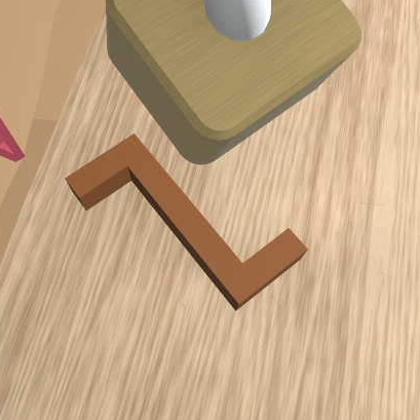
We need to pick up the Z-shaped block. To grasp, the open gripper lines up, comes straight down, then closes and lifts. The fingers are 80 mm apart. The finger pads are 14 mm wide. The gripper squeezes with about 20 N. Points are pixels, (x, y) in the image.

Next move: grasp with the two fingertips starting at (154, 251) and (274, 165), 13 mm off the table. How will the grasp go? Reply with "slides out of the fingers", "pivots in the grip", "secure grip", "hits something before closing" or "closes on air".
secure grip
